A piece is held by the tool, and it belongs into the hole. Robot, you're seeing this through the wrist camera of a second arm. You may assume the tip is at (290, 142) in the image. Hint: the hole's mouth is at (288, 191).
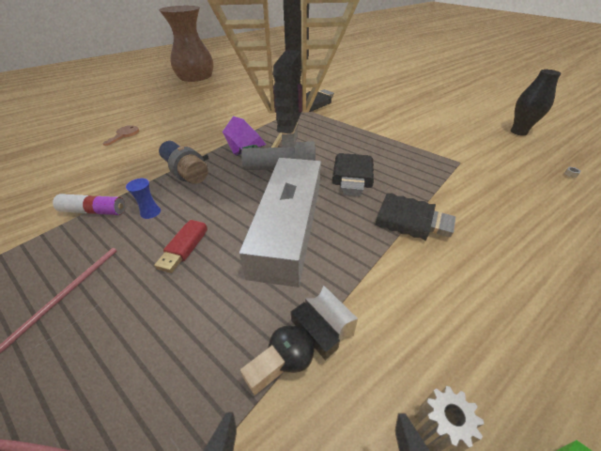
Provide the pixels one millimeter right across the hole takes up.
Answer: 1.4

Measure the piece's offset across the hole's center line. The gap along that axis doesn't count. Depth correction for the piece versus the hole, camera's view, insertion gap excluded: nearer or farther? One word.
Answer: nearer

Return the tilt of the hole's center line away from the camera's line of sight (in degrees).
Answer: 53°

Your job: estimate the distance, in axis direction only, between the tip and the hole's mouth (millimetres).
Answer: 29.2 mm

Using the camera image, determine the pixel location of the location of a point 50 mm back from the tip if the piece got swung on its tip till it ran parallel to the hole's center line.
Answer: (287, 63)

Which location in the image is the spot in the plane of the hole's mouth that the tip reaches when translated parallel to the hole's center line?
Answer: (291, 176)

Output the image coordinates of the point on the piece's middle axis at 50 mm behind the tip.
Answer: (287, 63)

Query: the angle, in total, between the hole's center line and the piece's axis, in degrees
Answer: 0°
